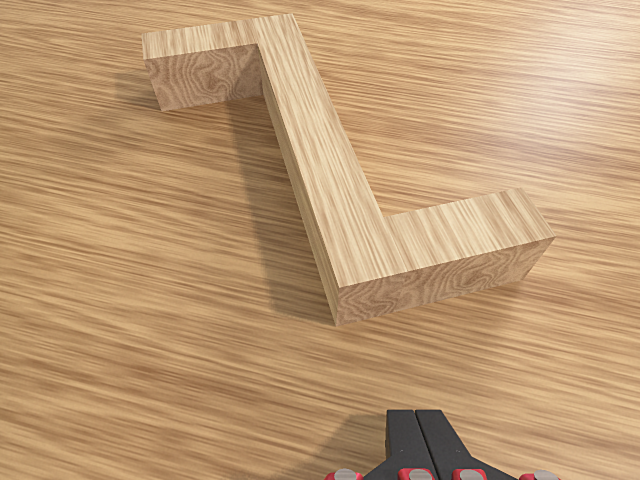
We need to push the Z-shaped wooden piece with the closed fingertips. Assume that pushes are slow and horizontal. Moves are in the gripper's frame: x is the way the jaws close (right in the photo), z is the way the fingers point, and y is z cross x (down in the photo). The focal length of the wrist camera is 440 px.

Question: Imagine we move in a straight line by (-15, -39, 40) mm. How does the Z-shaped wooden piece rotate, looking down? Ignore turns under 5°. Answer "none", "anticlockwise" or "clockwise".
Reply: none

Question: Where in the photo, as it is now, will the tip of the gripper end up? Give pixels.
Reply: (350, 253)

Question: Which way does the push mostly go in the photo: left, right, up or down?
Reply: up

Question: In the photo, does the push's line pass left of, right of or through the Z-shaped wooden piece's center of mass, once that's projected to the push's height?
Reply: Through it

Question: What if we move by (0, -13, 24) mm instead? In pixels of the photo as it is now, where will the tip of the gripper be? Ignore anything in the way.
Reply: (399, 344)

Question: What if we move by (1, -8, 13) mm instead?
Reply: (408, 374)
